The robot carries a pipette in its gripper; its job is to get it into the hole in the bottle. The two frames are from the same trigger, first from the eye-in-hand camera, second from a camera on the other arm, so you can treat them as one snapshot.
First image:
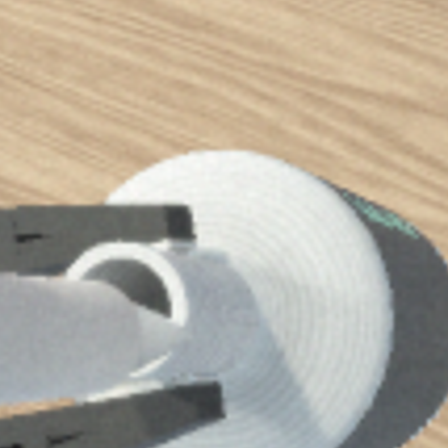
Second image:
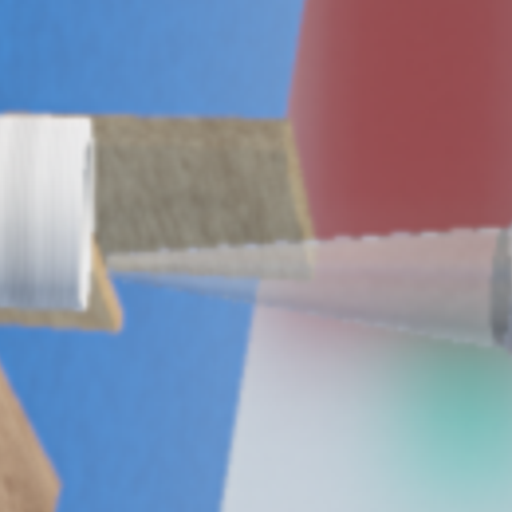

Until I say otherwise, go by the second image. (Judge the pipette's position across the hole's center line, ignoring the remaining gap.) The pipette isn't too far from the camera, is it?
Yes, it is.

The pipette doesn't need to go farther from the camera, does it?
No, it doesn't.

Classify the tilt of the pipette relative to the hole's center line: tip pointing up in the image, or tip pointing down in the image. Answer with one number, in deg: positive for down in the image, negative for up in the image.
-1

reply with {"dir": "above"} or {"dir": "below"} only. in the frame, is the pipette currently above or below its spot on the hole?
{"dir": "below"}

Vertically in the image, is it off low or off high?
Low

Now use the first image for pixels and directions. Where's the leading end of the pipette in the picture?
(183, 336)

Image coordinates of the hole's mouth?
(119, 310)

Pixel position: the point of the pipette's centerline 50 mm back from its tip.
(10, 339)

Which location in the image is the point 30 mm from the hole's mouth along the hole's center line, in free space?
(17, 299)

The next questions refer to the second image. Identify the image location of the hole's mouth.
(86, 213)

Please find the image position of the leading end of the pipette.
(106, 266)

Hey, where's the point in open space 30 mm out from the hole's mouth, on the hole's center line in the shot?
(501, 223)

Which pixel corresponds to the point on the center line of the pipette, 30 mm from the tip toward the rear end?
(502, 287)

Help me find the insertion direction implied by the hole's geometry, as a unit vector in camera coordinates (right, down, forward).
[-0.98, -0.02, 0.18]

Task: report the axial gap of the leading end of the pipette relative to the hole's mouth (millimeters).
1 mm

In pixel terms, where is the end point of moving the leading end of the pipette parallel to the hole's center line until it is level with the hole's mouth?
(90, 265)

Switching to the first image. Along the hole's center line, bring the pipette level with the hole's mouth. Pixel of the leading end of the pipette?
(186, 336)
